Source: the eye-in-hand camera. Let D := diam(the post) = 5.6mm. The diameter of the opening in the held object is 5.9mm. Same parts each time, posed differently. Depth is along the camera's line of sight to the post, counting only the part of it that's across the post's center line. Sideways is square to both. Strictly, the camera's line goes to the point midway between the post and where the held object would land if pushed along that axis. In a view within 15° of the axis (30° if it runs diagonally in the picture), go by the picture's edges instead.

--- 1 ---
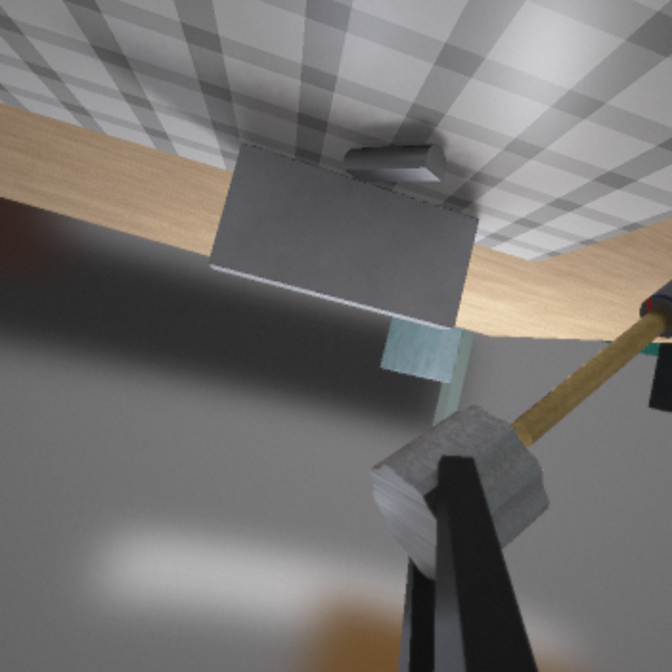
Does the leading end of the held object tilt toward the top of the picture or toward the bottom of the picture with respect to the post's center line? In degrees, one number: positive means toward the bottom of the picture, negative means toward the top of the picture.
2
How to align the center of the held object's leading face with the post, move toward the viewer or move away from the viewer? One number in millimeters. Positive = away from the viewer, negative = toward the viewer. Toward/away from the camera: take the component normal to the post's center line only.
0
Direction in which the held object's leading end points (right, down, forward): [0.77, -0.41, 0.49]

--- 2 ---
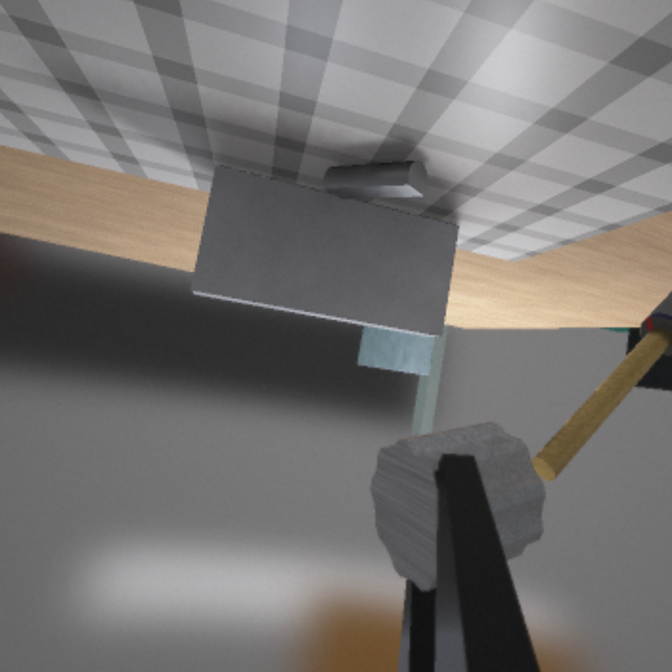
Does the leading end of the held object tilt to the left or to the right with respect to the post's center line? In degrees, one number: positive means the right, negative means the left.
22
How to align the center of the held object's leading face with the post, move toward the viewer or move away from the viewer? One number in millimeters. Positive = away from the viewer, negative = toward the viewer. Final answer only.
2
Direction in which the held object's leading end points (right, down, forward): [0.83, -0.04, 0.55]

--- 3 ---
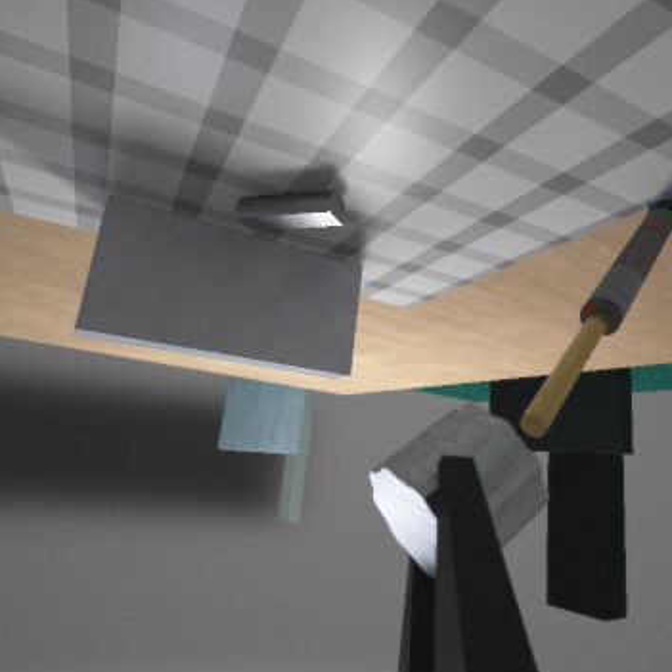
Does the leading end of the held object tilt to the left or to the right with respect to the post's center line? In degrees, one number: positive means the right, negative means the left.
14
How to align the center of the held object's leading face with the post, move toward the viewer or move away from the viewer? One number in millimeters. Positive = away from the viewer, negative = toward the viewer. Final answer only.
1
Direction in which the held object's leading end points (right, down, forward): [0.74, -0.45, 0.50]

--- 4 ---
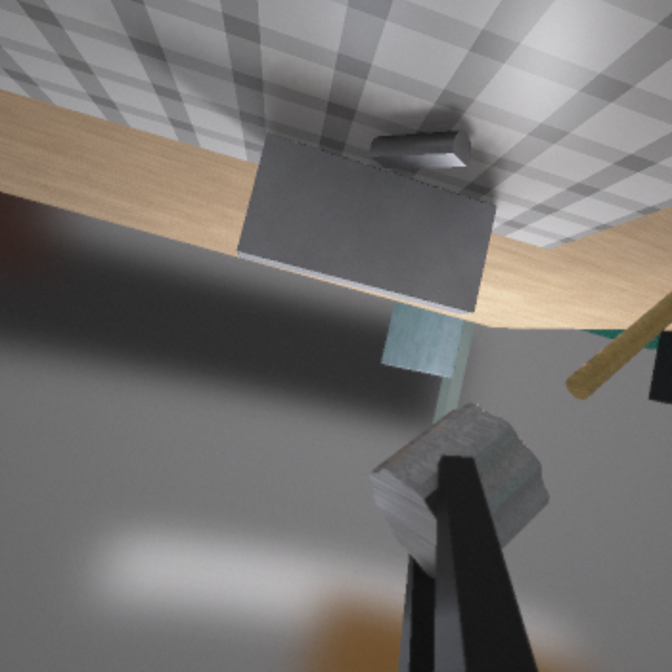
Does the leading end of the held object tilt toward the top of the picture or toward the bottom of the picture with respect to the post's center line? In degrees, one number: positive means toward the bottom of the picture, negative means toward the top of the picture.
0
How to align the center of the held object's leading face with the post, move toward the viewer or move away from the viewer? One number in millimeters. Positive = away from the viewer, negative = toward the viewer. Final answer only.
0
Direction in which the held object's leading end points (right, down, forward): [0.74, -0.45, 0.50]

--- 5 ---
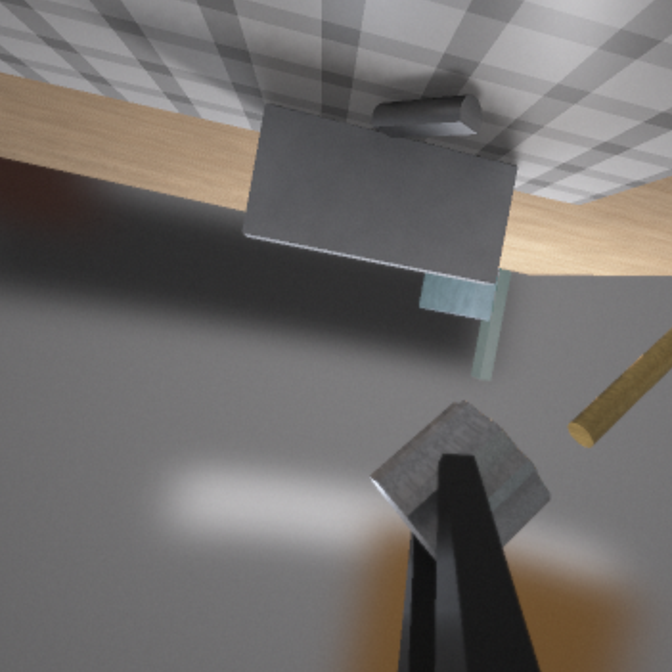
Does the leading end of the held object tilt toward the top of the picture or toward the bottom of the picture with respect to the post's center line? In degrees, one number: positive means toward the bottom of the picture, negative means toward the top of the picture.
-1
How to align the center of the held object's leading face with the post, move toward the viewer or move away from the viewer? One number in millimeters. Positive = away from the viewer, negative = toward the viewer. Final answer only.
-1
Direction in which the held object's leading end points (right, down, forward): [0.75, -0.60, 0.26]

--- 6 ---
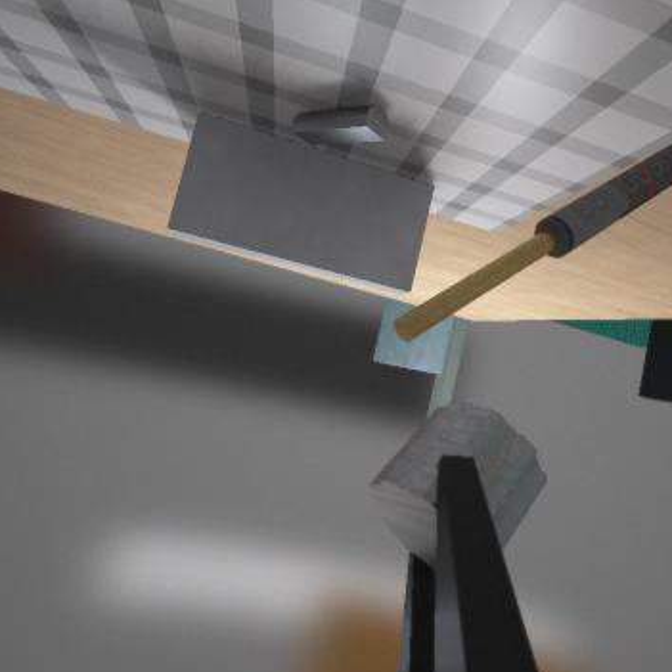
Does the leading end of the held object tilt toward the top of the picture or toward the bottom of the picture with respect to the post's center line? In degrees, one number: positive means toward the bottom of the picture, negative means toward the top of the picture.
-10
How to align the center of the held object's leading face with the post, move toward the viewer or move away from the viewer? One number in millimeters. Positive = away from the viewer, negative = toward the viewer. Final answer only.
9
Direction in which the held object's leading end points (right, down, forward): [0.60, -0.57, 0.56]

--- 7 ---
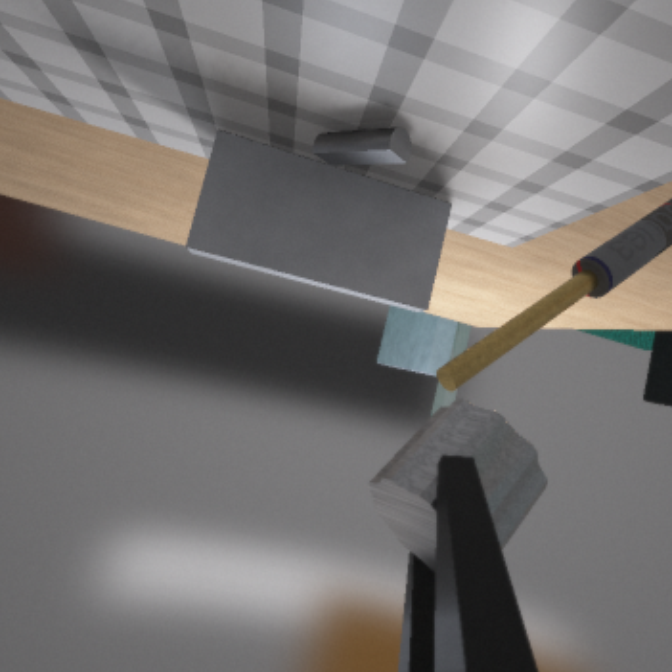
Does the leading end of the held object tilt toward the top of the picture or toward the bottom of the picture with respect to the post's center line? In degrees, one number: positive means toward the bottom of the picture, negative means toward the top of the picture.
-9
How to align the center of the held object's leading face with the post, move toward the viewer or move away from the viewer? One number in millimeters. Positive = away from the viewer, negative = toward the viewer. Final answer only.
7
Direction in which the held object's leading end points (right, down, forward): [0.63, -0.55, 0.55]

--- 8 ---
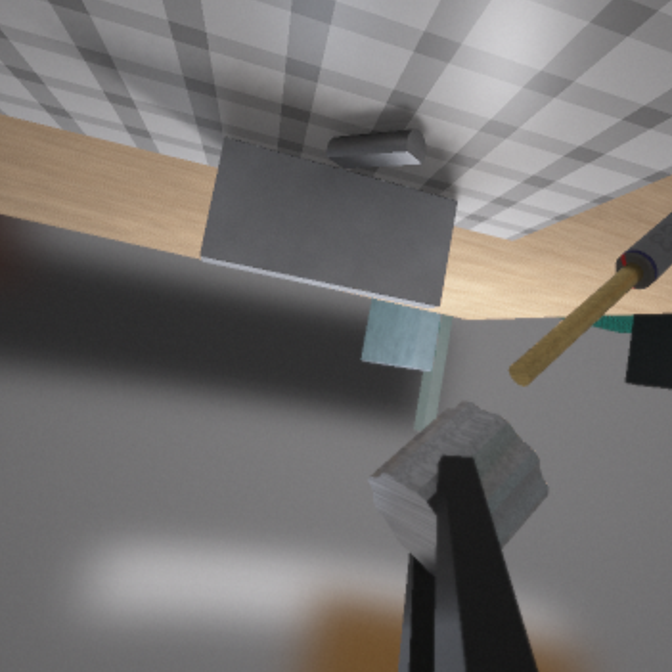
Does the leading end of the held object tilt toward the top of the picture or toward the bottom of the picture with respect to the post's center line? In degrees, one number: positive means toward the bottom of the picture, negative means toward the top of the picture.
-1
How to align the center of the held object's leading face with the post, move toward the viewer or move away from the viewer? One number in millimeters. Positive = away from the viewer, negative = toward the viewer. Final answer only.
6
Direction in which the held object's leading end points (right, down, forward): [0.69, -0.50, 0.52]
